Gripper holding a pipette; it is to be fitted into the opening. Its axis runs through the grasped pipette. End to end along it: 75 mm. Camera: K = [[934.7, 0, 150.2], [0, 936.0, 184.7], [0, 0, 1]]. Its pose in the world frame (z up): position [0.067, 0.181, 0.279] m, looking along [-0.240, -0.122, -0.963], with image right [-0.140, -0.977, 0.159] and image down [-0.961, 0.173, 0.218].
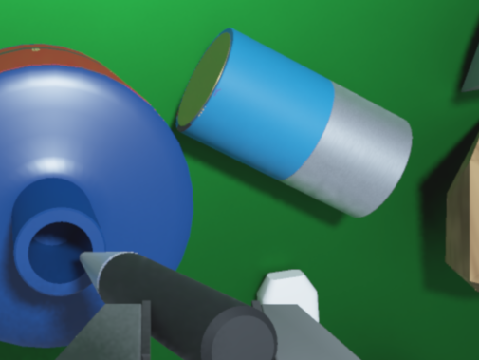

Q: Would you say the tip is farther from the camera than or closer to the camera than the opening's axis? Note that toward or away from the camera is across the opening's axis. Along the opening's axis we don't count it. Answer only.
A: Farther

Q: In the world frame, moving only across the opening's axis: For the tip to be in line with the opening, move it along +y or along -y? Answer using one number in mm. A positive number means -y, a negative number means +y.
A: -4.5

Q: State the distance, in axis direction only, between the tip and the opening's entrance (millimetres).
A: 0.4

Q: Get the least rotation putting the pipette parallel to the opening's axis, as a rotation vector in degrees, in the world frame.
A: [-11, -6, 0]

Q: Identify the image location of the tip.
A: [84, 257]

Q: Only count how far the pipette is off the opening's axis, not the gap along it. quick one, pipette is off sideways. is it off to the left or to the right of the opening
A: to the right

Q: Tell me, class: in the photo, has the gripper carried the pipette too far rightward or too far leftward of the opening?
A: It has carried it too far rightward.

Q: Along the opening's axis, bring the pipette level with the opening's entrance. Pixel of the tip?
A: [84, 257]

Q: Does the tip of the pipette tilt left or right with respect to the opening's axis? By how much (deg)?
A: 11.5° left

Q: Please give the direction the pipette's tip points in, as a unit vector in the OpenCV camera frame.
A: [-0.33, -0.08, 0.94]

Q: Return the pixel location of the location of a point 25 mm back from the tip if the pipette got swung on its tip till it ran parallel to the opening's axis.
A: [97, 300]

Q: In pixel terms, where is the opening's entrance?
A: [60, 252]

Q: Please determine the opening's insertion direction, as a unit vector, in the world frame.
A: [0.00, 0.00, -1.00]

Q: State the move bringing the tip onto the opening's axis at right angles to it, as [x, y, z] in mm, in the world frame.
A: [1.7, 4.5, 0.0]

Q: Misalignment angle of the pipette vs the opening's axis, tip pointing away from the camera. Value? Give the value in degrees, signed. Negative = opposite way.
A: 5.2

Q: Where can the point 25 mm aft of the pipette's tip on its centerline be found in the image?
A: [122, 279]
